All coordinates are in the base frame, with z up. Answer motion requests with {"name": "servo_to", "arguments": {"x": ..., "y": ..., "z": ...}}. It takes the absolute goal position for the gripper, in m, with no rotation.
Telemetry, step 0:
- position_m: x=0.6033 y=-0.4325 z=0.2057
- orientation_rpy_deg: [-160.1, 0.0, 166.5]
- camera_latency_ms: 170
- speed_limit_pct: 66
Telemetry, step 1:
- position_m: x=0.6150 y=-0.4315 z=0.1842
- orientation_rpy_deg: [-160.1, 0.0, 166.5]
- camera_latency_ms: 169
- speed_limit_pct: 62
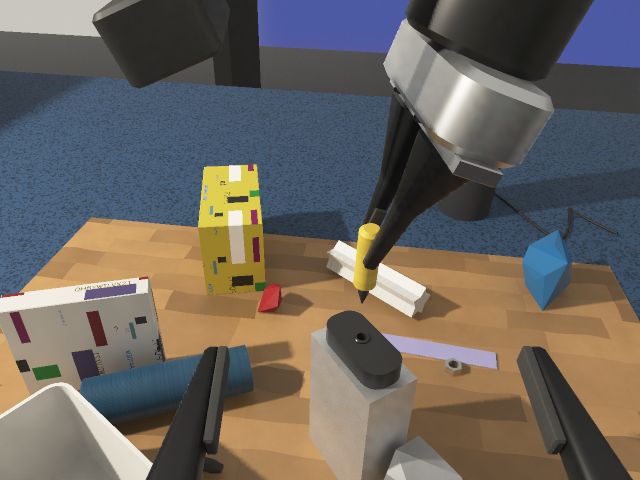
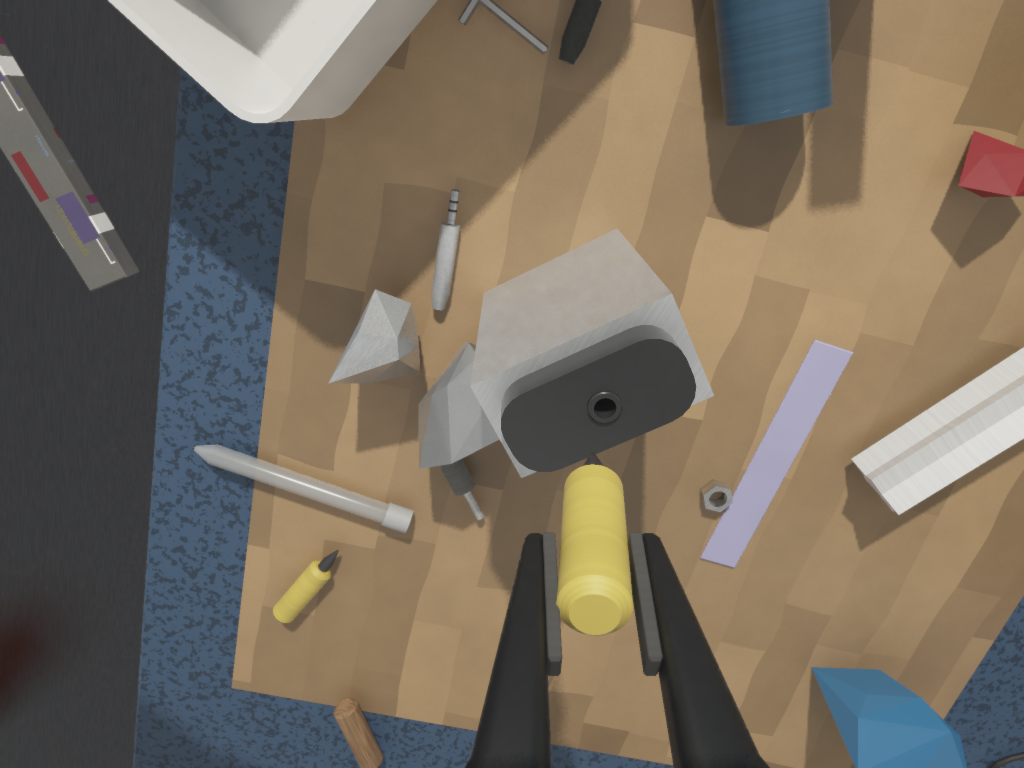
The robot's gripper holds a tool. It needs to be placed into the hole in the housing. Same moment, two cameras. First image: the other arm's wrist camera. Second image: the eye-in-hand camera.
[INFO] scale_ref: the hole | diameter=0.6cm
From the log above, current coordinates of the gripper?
x=0.6150 y=-0.4315 z=0.1842

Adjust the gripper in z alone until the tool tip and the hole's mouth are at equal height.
{"name": "servo_to", "arguments": {"x": 0.6150, "y": -0.4315, "z": 0.1523}}

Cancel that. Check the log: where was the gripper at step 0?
x=0.6033 y=-0.4325 z=0.2057

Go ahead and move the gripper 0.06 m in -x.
{"name": "servo_to", "arguments": {"x": 0.5550, "y": -0.4315, "z": 0.1842}}

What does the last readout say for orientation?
[-160.1, 0.0, 166.5]
